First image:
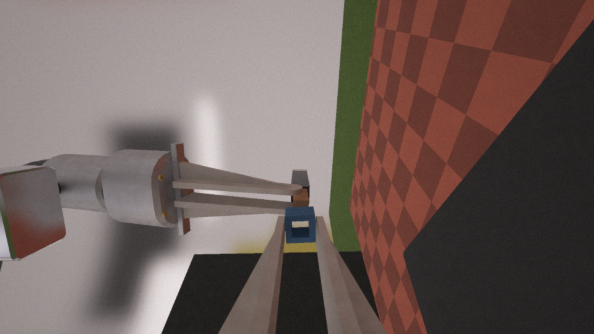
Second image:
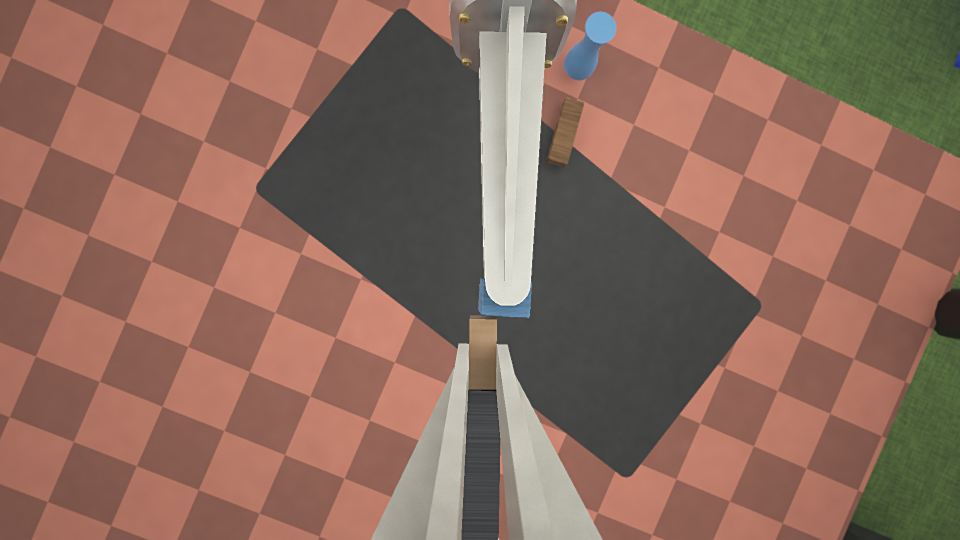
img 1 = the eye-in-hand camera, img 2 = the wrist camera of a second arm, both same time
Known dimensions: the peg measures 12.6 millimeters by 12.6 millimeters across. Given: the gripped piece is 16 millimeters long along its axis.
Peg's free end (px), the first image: (300, 207)
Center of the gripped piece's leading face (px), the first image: (300, 219)
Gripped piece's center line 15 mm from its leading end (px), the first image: (300, 229)
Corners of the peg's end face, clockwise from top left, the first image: (292, 200), (308, 200), (308, 215), (292, 215)
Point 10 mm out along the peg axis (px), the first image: (300, 212)
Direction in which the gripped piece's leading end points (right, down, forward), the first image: [0.00, -0.25, 0.97]
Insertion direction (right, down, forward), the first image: [0.00, -0.20, 0.98]
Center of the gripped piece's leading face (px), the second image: (502, 313)
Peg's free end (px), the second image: (483, 317)
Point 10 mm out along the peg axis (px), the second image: (483, 296)
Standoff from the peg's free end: 2.0 mm
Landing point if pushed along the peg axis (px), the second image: (502, 317)
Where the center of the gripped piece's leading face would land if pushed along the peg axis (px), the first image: (300, 218)
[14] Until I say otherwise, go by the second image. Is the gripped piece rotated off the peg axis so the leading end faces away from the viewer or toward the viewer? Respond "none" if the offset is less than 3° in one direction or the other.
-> none
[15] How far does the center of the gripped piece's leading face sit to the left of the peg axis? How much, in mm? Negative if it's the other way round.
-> -9.1
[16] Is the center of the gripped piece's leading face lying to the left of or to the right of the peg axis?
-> Right
